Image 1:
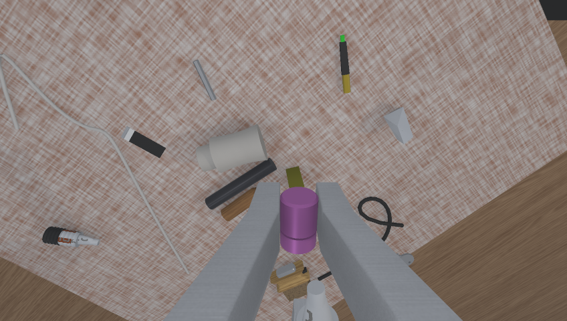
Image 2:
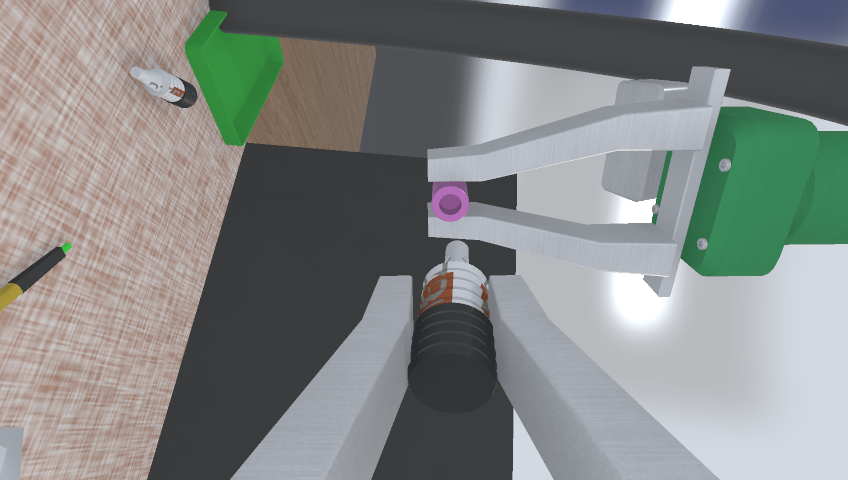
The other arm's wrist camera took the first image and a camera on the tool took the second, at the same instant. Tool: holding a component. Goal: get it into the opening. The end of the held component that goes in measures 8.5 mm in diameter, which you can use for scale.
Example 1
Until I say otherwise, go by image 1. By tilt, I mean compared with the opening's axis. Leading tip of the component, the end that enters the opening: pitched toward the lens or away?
Toward the lens
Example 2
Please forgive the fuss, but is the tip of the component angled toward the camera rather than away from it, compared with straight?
Yes
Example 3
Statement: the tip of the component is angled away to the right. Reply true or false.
false
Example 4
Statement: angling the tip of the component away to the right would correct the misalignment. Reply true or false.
true
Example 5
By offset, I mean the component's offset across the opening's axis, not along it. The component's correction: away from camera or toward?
Away from the camera.
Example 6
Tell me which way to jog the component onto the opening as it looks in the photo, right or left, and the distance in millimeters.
Left, 9.0 millimeters
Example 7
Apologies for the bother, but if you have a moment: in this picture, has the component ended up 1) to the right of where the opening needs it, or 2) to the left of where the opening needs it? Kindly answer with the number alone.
1
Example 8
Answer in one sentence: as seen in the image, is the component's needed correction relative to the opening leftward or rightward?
Its needed correction is leftward.
